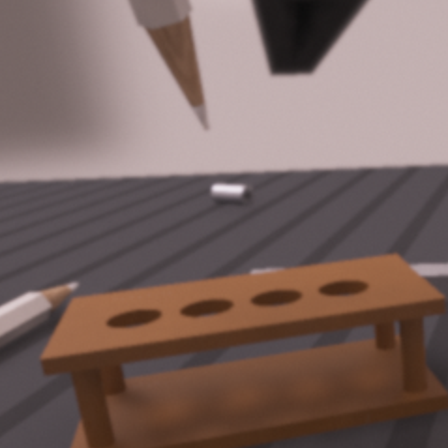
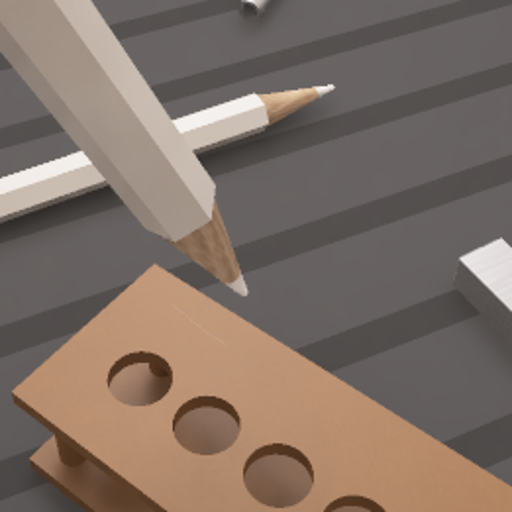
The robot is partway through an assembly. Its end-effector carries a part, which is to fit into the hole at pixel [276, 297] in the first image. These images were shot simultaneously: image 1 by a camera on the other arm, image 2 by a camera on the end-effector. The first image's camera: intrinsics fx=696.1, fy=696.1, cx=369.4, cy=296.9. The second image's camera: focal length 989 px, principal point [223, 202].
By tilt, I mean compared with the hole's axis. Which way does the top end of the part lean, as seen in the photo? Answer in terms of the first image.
Left

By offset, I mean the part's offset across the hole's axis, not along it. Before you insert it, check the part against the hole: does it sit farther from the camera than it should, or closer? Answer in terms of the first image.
Farther

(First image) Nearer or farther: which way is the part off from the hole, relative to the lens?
Farther

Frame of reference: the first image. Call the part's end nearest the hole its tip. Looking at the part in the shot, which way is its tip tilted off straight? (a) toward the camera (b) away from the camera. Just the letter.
b

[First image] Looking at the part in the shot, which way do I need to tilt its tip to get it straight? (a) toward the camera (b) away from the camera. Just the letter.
a

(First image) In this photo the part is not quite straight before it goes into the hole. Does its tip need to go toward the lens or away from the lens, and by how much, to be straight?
Toward the lens, 21°

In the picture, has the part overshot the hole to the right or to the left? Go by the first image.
It has overshot to the left.

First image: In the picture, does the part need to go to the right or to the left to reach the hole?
It needs to go to the right.
